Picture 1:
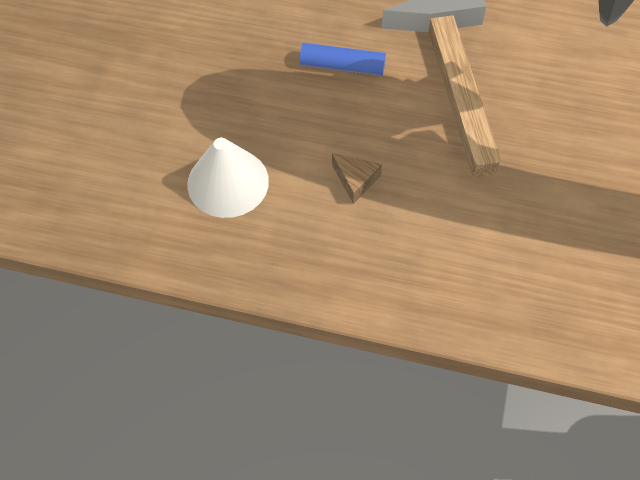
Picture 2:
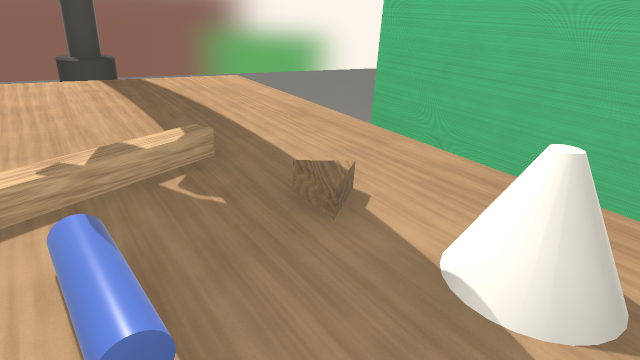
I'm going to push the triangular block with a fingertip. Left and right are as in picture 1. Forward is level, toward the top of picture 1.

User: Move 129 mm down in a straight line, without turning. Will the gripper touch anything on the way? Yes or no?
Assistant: No
